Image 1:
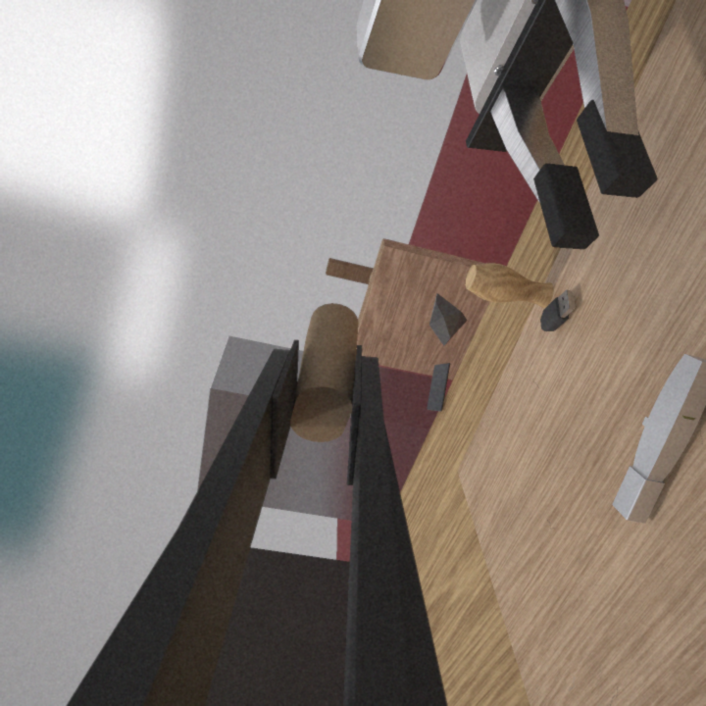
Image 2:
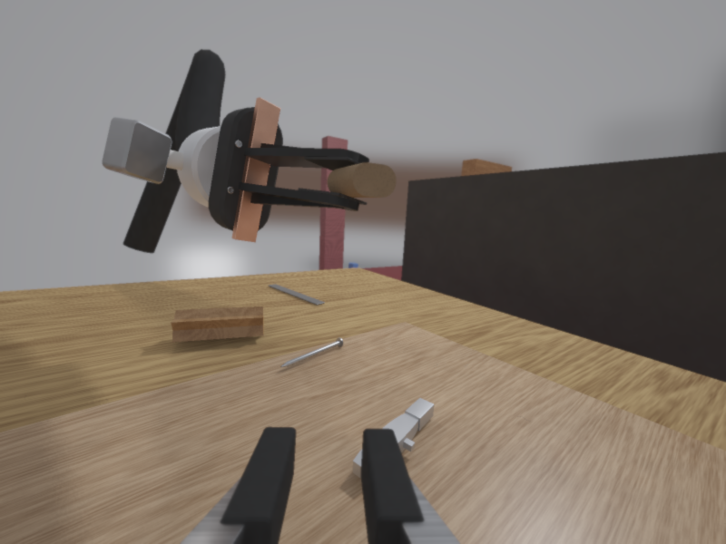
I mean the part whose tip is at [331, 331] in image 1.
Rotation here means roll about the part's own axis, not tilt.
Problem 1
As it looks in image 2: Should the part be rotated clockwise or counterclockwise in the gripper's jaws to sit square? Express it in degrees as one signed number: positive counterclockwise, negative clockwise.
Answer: -10.9
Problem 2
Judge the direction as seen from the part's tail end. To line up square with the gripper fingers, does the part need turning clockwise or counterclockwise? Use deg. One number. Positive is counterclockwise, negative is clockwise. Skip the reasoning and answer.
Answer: +10.9
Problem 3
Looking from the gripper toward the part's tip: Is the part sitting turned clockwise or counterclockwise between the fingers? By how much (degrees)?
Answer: clockwise, 10.9 deg
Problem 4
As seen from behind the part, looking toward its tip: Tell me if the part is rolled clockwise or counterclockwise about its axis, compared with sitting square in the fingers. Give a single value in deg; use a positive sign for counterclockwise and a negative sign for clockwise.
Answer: -10.9
